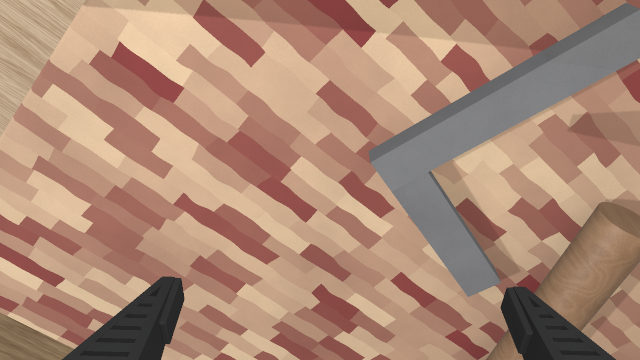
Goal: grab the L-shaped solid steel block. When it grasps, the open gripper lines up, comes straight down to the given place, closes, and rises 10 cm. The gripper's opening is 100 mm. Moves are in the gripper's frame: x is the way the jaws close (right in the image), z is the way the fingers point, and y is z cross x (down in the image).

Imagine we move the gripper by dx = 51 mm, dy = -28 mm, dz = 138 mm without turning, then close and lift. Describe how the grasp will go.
A finger hits the L-shaped solid steel block on the way in.

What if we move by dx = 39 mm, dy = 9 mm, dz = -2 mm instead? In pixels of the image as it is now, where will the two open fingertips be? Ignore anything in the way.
(307, 316) and (619, 324)

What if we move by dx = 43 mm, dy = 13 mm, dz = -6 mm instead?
(319, 335) and (634, 344)
